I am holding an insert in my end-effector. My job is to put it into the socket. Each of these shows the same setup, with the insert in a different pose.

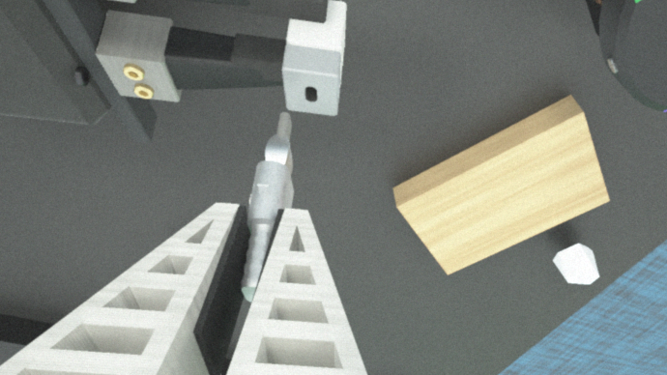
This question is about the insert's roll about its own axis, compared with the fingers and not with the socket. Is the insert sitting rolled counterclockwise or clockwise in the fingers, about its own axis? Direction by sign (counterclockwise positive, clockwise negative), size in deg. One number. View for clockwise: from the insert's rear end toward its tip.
0
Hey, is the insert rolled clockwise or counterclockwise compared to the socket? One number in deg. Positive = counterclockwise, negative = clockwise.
+4
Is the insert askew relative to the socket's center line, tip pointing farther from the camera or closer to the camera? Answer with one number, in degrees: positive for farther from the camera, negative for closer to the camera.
+8
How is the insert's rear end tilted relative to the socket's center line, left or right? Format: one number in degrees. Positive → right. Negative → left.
-1
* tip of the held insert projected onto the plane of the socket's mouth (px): x=288, y=99
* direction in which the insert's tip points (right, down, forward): [0.03, -0.89, 0.45]
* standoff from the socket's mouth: 6 mm

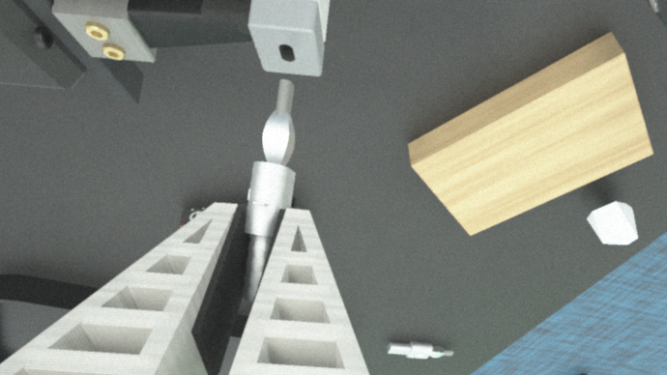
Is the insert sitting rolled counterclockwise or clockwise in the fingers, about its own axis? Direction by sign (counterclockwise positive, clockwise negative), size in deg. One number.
0
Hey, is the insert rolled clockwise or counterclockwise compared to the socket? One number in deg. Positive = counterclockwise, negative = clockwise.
0
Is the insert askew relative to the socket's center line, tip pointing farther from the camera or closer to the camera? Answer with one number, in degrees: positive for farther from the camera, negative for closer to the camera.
-15
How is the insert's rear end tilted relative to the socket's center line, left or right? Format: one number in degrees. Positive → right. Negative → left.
-1
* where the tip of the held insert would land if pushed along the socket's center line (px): x=290, y=61
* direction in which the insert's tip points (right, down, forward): [0.15, -0.99, -0.05]
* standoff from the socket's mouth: 5 mm
